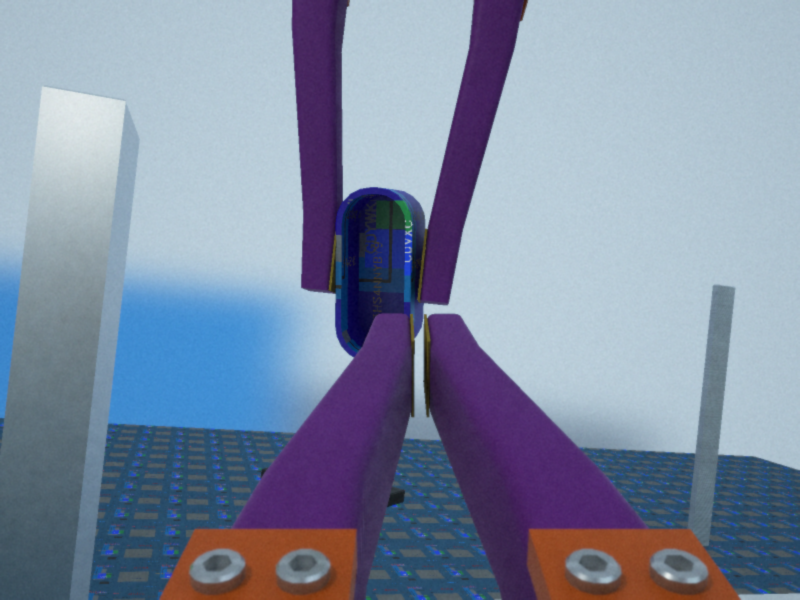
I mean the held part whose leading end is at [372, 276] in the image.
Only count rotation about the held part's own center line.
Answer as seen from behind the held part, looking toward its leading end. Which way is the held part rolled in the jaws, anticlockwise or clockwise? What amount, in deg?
Clockwise, 4°
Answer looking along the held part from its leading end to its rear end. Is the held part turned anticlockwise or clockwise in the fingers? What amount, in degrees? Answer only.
Anticlockwise, 4°
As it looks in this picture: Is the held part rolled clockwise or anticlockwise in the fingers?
Anticlockwise
